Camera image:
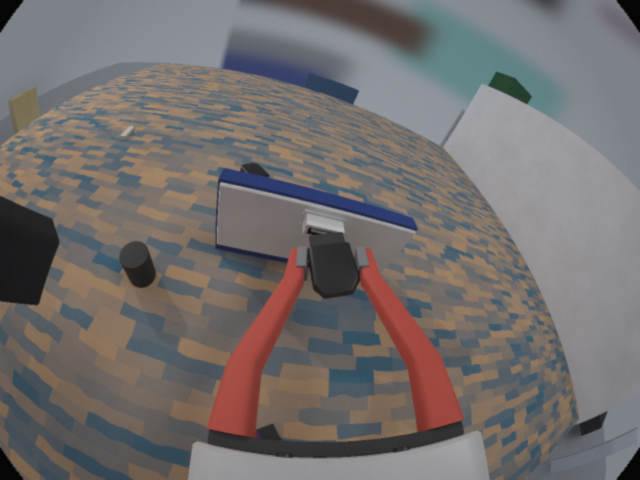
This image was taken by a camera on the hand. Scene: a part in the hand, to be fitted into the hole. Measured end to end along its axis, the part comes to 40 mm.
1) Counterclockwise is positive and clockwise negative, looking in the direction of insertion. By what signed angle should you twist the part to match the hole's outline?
-20°
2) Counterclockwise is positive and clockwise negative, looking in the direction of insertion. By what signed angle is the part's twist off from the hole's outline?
+20°
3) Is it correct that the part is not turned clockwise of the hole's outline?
Yes
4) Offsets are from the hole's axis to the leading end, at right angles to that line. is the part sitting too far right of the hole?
yes
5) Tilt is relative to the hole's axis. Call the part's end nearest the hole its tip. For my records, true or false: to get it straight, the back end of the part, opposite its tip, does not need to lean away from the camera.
True
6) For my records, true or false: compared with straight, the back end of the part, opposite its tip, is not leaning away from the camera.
False
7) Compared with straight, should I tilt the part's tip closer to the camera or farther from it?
Farther from the camera.
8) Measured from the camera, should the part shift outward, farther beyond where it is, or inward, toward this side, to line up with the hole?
Outward
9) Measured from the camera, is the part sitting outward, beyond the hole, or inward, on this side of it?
Inward
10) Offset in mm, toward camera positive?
3 mm
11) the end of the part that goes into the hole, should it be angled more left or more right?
right
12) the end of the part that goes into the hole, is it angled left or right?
left
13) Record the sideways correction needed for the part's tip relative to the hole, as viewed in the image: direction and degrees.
Right, 7°
